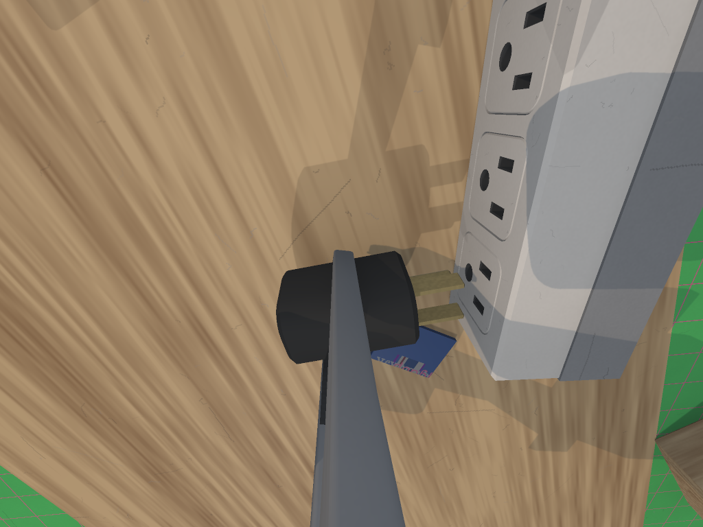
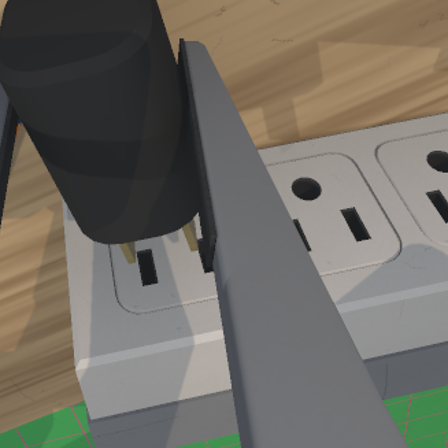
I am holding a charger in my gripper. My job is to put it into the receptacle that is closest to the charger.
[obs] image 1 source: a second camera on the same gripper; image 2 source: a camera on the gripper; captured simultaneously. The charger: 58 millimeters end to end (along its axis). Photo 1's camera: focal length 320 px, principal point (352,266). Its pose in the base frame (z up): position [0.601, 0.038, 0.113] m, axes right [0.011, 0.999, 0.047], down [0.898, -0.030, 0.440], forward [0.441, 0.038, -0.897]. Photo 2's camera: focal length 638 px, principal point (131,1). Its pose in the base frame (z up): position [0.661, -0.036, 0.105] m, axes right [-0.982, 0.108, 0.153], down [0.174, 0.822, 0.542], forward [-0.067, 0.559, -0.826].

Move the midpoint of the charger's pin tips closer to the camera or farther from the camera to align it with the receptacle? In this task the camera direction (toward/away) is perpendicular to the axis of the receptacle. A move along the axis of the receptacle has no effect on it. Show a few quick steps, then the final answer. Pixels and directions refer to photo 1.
Photo 1: tip at (455,286), receptacle at (475,280)
Photo 2: tip at (160,222), receptacle at (172,239)
Let g be the gap along the axis, d the offset away from photo 1's camera, and s the offset downward in photo 1
s ≈ 1.6 mm
In photo 1 it looks 6.2 mm out along the axis: 0.92 g + 0.39 d = 6.2
In photo 2 it looks -2.0 mm across the axis (right is positive): -0.59 d - 0.81 s = -2.0
Solving: g = 6.2 mm, d = 1.2 mm
Final answer: closer
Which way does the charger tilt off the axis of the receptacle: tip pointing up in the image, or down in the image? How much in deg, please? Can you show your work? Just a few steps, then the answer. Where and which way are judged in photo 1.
Tip at (455,286)
50 mm back along its center line: (310,312)
If it were straight, that would be at (306,290)
The difference has a component of 21.7 px down in the image
At about 2.98 px/mm, that's 21.7 / 2.98 = 7.3 mm
Its back end leans asin(7.3 / 50) = 8° that way, so its tip points up in the image
Final answer: 8 deg up
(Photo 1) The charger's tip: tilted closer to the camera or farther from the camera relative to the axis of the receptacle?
closer
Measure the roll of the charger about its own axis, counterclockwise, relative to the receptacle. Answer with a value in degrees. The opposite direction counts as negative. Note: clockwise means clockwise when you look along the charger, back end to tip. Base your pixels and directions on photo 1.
-7
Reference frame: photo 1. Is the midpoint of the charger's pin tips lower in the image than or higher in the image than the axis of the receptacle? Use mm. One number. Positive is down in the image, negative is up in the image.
1.6
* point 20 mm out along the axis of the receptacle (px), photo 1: (416,282)
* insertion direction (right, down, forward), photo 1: [1.00, -0.03, 0.04]
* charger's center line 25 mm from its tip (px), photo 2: (127,143)
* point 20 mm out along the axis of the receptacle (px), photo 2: (164,176)
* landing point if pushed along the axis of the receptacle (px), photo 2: (163,240)
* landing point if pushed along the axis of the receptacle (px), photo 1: (474,285)
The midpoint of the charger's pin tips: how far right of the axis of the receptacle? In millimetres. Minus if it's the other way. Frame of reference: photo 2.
-2.0
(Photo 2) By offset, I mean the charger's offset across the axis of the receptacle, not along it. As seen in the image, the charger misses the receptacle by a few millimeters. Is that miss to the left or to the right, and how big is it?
To the left, 2.0 mm
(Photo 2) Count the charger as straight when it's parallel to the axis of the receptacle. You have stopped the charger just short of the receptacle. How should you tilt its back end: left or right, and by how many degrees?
Right, 10°
